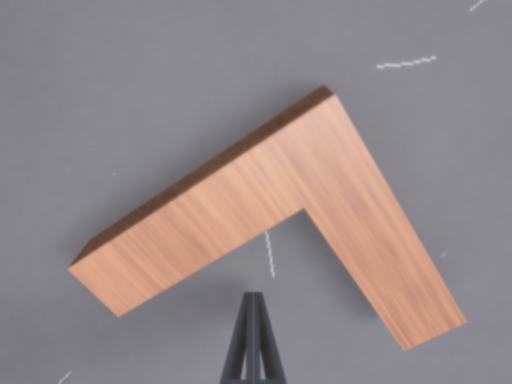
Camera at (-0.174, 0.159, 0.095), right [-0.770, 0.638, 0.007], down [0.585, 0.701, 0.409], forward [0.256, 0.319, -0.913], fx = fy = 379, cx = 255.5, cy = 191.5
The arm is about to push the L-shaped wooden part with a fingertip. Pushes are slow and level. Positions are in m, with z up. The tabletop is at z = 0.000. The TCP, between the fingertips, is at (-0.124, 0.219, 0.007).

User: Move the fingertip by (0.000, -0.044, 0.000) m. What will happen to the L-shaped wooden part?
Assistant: It slides, and turns clockwise by about 30° (seen from above).
